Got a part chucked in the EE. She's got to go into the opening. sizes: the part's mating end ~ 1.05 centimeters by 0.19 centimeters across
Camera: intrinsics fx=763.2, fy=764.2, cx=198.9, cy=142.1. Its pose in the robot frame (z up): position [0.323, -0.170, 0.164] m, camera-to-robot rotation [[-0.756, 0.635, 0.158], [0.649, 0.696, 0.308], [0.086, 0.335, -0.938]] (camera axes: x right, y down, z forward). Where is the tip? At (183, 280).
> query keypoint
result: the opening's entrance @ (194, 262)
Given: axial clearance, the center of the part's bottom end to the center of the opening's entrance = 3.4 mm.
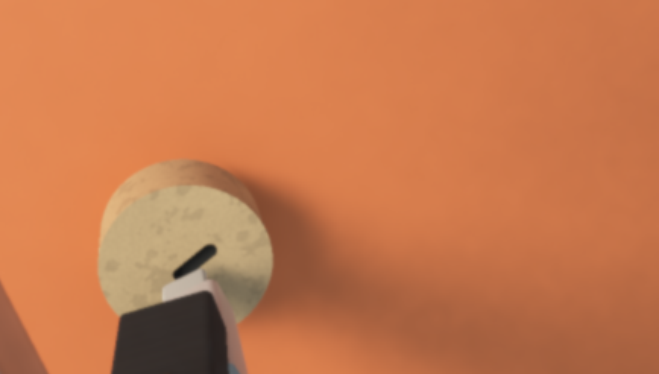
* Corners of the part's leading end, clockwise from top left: (162, 287), (202, 267), (205, 273), (165, 293)
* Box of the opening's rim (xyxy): [172, 244, 217, 281]
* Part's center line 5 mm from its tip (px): (185, 292)
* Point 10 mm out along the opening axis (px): (198, 286)
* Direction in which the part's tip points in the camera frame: [-0.09, -0.34, 0.94]
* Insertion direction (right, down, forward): [-0.09, -0.34, 0.94]
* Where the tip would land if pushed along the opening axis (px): (182, 272)
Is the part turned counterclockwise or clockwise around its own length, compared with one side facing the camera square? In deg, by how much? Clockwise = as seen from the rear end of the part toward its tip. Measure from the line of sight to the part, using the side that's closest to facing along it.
21° counterclockwise
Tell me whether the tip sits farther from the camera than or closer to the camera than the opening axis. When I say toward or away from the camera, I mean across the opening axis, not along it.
Farther
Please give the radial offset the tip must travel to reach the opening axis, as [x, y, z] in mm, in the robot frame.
[-3.5, -0.1, 0.0]
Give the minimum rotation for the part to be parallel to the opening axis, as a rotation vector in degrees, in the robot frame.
[0, 0, 0]
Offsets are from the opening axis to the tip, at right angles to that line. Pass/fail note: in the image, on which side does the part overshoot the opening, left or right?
Left
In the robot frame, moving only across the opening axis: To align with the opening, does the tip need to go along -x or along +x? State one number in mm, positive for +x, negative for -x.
-3.5
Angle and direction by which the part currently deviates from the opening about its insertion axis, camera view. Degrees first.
14° clockwise
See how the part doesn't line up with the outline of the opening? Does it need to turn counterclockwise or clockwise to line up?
counterclockwise
